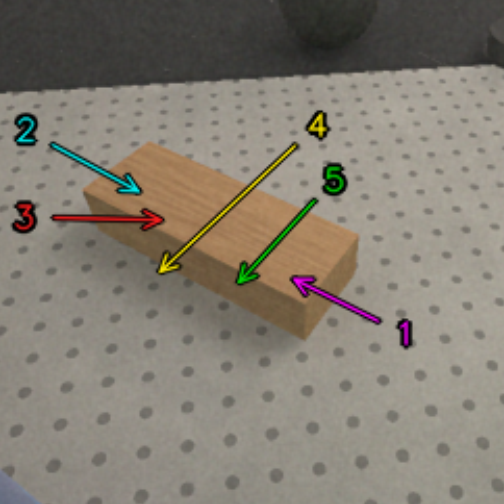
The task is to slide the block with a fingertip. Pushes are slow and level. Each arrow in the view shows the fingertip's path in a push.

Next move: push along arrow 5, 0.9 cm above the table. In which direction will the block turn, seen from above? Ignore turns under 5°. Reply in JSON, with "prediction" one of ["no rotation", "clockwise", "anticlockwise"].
{"prediction": "clockwise"}
